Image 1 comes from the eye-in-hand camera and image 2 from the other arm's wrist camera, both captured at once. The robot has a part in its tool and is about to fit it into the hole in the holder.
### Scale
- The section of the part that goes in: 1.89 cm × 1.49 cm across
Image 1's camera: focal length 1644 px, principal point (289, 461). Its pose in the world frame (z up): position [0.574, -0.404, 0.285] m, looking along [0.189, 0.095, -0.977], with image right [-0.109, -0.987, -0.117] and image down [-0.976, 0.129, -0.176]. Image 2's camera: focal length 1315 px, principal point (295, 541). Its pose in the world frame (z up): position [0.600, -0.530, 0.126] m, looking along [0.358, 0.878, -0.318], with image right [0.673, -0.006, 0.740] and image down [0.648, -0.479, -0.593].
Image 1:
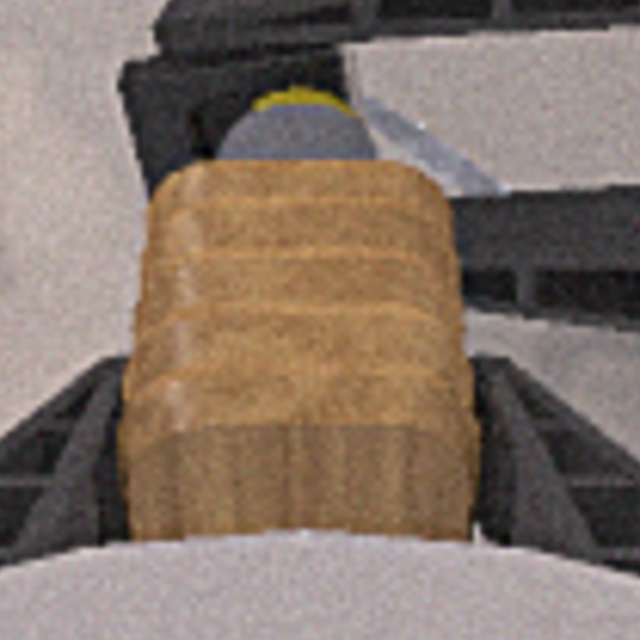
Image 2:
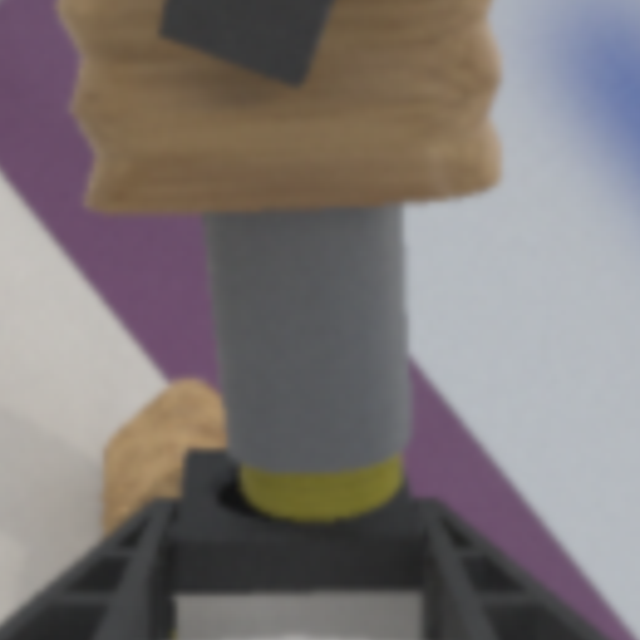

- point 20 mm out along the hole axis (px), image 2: (296, 332)
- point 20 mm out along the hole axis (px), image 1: (233, 242)
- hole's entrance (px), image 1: (247, 167)
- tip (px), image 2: (322, 485)
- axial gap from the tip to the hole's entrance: 0.36 cm
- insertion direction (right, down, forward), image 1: [0.06, -0.61, 0.79]
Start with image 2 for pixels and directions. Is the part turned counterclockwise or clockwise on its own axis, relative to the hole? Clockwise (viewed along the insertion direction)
clockwise
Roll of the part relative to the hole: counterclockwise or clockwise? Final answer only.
clockwise
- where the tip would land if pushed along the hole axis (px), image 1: (300, 139)
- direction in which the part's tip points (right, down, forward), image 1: [0.00, -0.66, 0.75]
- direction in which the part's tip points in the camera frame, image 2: [0.07, 0.88, 0.46]
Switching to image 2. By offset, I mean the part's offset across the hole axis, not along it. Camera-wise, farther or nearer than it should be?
Nearer
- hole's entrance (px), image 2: (295, 488)
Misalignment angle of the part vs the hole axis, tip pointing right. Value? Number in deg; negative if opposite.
4
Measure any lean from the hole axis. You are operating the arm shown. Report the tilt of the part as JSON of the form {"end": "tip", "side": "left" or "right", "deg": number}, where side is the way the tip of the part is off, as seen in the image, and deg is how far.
{"end": "tip", "side": "right", "deg": 4}
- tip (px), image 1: (299, 151)
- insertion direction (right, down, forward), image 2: [-0.01, 0.91, 0.42]
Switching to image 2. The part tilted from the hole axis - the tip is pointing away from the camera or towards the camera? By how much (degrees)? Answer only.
away, 3 degrees
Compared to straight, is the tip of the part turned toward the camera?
No
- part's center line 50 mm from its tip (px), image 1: (299, 393)
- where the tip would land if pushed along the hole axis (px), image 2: (322, 512)
